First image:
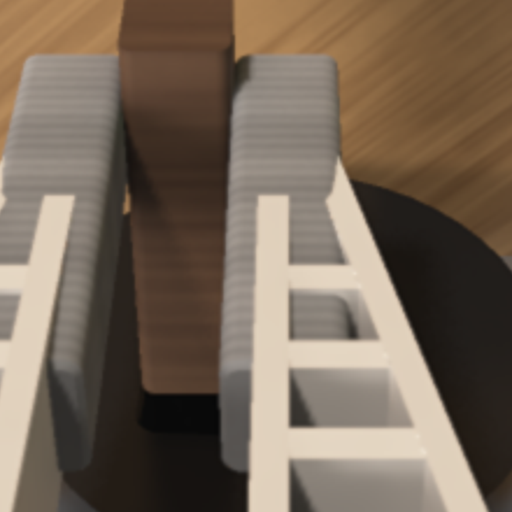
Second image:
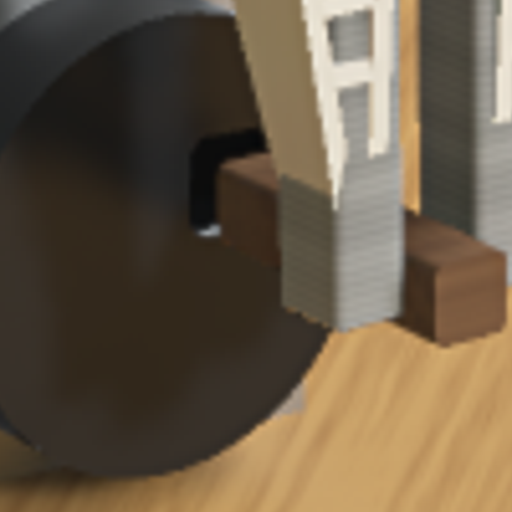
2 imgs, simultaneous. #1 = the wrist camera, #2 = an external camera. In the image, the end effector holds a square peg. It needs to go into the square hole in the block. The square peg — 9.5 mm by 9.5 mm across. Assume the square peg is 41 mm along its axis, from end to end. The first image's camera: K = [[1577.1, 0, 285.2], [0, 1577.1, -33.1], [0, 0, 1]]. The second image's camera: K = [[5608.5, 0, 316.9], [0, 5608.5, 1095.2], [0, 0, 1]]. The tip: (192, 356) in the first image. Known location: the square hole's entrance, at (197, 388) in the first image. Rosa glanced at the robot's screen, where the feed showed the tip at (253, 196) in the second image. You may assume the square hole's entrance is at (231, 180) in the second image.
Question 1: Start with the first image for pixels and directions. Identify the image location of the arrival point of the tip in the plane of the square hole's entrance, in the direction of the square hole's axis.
(194, 381)

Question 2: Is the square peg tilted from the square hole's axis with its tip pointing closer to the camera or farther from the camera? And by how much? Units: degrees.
0.0°

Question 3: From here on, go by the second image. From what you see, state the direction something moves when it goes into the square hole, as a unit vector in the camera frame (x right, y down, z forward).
[-0.58, -0.38, 0.71]

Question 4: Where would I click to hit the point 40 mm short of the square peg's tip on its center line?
(466, 296)

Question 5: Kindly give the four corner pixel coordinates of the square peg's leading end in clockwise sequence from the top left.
(217, 165), (286, 147), (288, 228), (219, 246)

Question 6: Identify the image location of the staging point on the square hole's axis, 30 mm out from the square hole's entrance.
(388, 254)

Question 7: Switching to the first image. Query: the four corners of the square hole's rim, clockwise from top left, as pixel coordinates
(151, 347), (254, 350), (247, 432), (138, 428)

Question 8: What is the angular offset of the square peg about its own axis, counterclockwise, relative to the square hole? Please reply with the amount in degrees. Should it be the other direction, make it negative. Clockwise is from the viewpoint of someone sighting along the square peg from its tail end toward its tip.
2.6

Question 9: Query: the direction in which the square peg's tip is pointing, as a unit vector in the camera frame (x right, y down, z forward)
[0.00, 0.84, 0.54]

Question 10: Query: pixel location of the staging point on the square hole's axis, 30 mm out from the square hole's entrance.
(187, 157)

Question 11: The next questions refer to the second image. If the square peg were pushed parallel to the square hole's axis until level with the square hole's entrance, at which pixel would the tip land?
(234, 188)

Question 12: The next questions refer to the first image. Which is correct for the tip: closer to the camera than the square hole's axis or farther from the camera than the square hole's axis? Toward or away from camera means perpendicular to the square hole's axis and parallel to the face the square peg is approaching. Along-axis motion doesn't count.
farther

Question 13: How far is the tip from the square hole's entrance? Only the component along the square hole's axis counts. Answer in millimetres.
3.6 mm

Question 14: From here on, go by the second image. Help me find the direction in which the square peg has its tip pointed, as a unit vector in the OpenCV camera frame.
[-0.58, -0.38, 0.71]

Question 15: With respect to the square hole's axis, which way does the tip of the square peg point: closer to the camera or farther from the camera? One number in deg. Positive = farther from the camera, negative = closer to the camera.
0.0
